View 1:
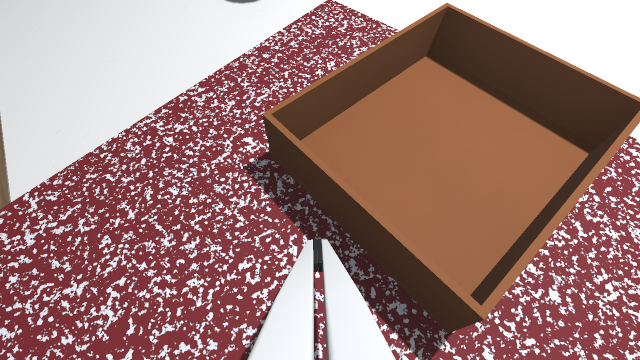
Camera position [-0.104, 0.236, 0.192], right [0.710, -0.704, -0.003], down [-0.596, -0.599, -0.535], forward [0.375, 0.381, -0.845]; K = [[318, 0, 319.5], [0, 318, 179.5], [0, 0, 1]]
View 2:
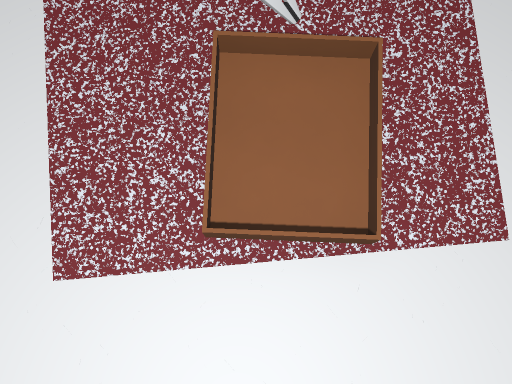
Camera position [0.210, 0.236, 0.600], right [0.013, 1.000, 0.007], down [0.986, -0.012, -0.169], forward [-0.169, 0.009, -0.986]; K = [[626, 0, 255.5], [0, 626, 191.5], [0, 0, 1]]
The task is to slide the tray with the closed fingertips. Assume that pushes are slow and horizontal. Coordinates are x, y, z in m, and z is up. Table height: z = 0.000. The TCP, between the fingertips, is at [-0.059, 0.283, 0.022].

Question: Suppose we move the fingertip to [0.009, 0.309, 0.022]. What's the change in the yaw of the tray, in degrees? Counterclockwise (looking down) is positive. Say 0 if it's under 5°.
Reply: -12
